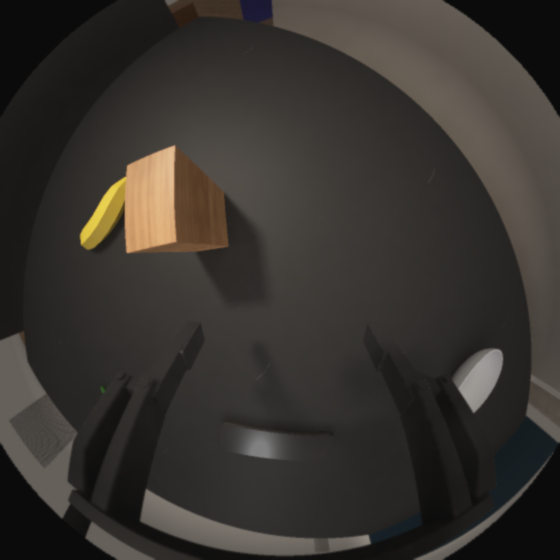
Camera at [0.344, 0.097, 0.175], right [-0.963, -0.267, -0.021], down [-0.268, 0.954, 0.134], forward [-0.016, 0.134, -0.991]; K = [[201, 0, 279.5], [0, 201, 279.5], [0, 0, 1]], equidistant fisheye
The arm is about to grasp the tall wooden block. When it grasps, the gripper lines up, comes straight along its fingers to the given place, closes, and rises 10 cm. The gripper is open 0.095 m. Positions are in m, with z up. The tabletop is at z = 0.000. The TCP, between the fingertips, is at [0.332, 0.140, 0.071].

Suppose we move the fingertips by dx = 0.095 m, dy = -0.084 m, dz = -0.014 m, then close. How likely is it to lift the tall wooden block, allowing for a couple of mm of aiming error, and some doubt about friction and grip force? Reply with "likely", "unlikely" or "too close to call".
likely

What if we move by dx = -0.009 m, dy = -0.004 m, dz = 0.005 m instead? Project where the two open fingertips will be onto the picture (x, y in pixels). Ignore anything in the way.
[215, 333] and [383, 331]

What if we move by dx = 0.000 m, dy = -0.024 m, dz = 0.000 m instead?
[209, 293] and [378, 293]

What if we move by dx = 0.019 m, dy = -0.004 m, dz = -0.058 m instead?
[209, 295] and [320, 296]

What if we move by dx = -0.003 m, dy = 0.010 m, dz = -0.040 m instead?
[223, 325] and [344, 325]

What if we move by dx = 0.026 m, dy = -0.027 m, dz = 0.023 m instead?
[147, 280] and [354, 281]

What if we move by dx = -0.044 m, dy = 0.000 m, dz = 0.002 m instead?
[274, 354] and [418, 344]

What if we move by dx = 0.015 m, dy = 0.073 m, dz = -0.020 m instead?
[186, 390] and [301, 399]
